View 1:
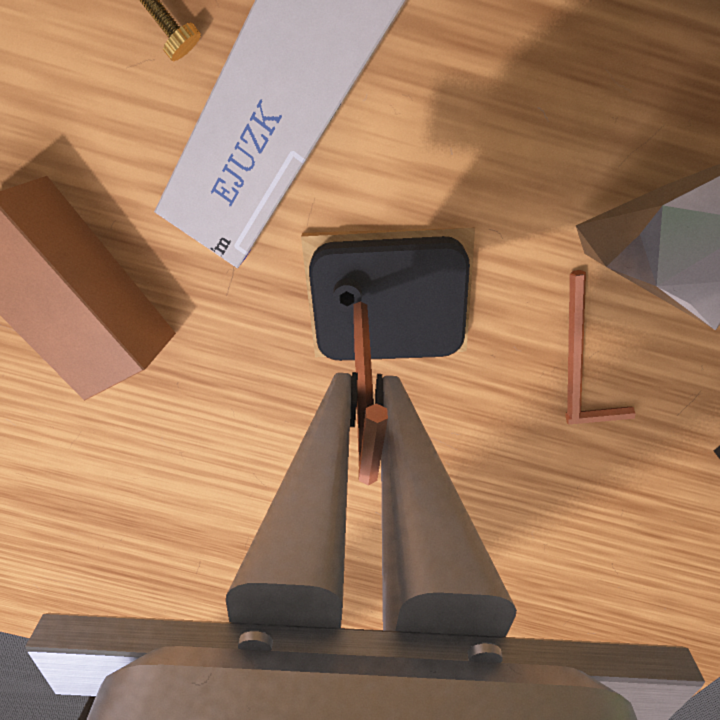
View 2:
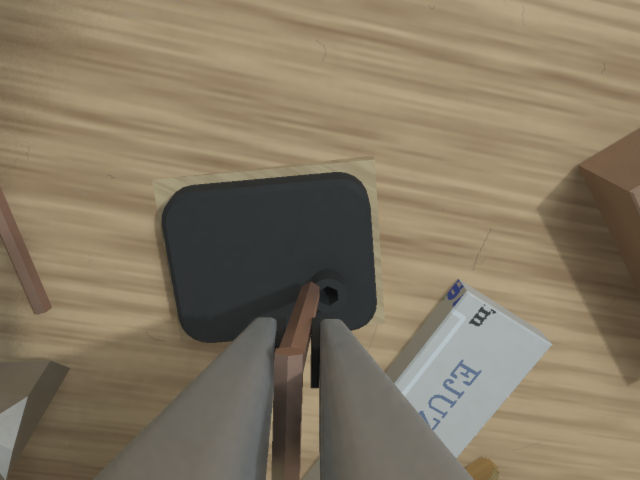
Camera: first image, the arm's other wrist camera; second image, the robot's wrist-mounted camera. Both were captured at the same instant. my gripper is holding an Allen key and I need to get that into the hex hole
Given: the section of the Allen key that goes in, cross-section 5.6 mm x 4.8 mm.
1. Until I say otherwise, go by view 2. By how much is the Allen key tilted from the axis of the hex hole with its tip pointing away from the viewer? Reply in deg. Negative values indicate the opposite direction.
14

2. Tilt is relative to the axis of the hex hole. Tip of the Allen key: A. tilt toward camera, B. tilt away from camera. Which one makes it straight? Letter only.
A

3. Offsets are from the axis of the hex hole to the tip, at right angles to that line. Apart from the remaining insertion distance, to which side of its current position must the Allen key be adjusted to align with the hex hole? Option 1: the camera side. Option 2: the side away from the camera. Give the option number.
2

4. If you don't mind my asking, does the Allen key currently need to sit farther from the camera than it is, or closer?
farther

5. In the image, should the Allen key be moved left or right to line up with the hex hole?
Right

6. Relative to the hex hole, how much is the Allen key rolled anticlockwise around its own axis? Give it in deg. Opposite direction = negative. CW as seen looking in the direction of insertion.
-7

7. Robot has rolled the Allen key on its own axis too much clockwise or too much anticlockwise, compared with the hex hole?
clockwise

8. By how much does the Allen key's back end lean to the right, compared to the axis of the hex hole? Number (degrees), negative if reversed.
-3

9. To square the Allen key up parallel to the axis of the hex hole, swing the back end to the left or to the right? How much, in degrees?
3 deg right
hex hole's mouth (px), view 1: [346, 298]
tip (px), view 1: [360, 306]
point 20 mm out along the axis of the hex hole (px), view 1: [344, 324]
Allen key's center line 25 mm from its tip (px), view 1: [362, 356]
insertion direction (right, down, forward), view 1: [0.03, -0.53, 0.85]
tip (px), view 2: [310, 291]
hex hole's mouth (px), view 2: [328, 295]
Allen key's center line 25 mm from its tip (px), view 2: [304, 312]
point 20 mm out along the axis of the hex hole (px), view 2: [330, 330]
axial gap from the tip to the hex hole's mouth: 1.6 mm
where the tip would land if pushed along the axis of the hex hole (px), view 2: [310, 288]
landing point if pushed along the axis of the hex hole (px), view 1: [360, 304]

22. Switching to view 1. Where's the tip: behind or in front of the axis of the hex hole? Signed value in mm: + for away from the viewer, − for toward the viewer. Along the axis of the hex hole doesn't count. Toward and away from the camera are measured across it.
2.0

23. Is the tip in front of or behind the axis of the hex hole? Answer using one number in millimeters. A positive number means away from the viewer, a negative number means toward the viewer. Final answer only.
2.0
